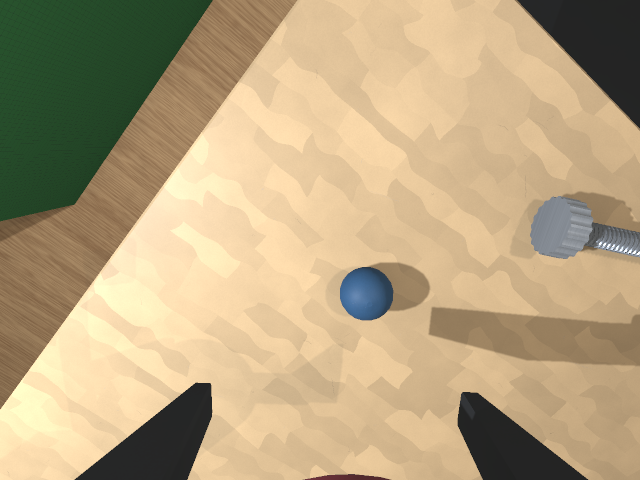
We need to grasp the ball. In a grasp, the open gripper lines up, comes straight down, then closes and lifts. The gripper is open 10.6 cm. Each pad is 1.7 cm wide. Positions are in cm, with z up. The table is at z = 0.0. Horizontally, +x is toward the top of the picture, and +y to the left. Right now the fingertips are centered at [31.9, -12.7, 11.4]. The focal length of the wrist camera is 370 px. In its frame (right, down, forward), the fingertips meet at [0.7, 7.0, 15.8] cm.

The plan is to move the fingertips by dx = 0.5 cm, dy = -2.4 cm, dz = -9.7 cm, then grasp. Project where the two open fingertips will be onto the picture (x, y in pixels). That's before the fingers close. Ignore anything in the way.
[288, 298] and [444, 304]

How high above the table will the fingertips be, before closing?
1.7 cm

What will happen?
It's held firmly, and lifts cleanly.

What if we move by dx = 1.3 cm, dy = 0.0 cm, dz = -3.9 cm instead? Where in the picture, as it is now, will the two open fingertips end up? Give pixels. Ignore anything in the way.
[231, 328] and [434, 335]

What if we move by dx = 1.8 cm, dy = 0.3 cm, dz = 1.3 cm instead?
[191, 379] and [468, 388]
